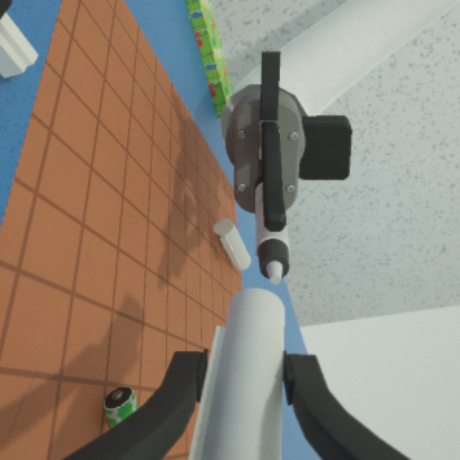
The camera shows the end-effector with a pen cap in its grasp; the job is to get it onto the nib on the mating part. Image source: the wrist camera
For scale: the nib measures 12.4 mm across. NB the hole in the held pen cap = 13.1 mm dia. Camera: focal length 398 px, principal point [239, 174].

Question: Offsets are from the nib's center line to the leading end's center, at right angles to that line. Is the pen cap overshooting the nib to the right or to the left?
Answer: left
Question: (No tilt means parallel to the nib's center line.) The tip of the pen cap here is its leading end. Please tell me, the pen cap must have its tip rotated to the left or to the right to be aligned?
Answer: To the left.
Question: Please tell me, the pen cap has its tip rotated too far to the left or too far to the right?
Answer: Too far to the right.
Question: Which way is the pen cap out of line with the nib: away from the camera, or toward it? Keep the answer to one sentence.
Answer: It is out of line toward the camera.
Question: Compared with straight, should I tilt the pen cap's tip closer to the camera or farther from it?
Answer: Farther from the camera.
